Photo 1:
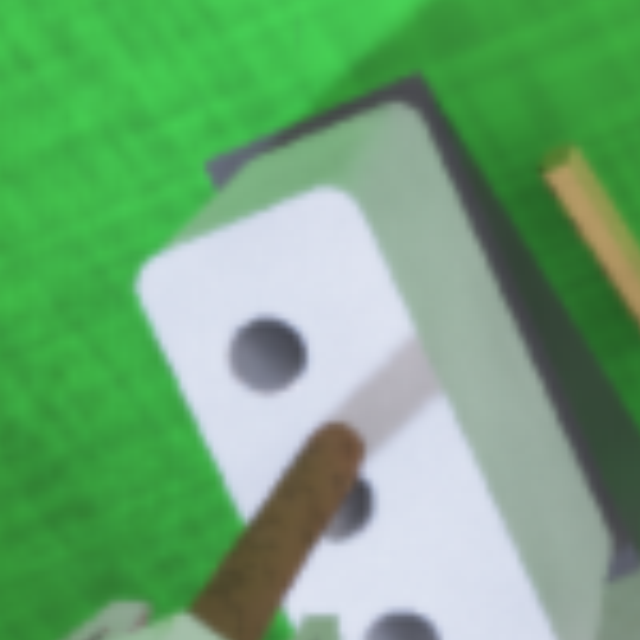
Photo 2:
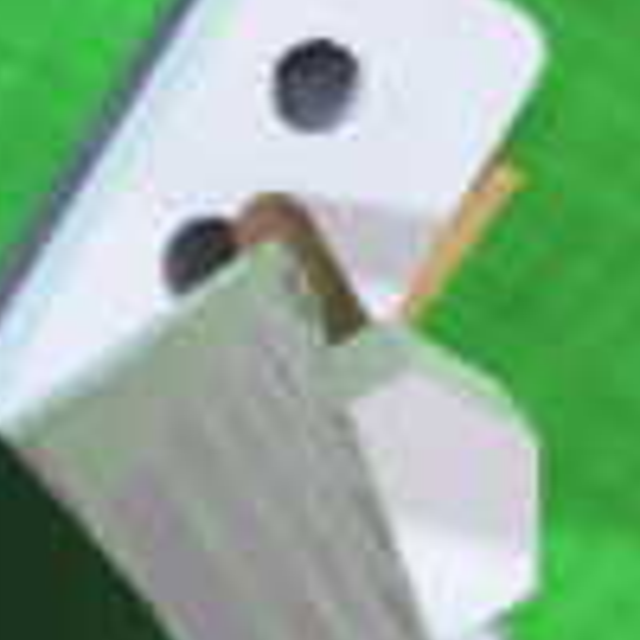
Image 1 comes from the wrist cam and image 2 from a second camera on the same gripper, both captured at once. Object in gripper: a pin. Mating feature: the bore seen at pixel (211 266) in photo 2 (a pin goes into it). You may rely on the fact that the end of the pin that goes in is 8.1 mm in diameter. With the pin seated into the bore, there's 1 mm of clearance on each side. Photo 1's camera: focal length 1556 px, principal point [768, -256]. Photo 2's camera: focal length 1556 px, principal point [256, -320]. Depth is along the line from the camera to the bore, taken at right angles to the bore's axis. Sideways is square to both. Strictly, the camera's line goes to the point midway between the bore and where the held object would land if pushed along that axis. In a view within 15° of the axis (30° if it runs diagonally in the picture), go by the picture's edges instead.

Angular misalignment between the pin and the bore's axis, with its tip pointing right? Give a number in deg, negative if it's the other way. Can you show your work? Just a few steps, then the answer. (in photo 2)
Tip at [273, 231]
50 mm back along its center line: [370, 428]
If it were straight, that would be at [314, 466]
The difference has a component of 59.3 px right
At about 14.19 px/mm, that's 59.3 / 14.19 = 4.2 mm
Its tail end leans asin(4.2 / 50) = 5° that way, so its tip points left
So: -5

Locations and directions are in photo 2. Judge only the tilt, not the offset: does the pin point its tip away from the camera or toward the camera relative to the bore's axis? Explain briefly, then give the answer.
Tip at [273, 231]
50 mm back along its center line: [370, 428]
If it were straight, that would be at [314, 466]
The difference has a component of 28.2 px toward the camera
At about 14.33 px/mm, that's 28.2 / 14.33 = 2.0 mm
Its tail end leans asin(2.0 / 50) = 2° that way, so its tip points away from the camera
So: Away

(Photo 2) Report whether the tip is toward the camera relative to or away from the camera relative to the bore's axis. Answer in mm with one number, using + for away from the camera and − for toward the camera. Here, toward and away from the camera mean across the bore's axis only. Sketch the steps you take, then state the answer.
Photo 2: tip at [273, 231], bore at [211, 266]
Photo 1: tip at [333, 454], bore at [335, 503]
Let g be the gap along the axis, d the offset away from photo 2's camera, and s the offset to the right in photo 2
s ≈ 6.7 mm
In photo 2 it looks -2.9 mm out along the axis: 0.33 g + 0.94 d - 0.06 s = -2.9
In photo 1 it looks -4.9 mm out along the axis: 0.55 g + 0.03 d - 0.84 s = -4.9
Solving: g = 1.5 mm, d = -3.2 mm
So: -3.2
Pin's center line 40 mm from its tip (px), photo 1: [225, 625]
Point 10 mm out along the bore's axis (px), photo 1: [312, 549]
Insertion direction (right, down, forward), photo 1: [0.00, -0.07, 1.00]
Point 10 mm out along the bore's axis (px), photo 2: [213, 302]
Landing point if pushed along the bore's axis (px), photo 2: [272, 226]
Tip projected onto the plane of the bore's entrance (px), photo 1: [337, 448]
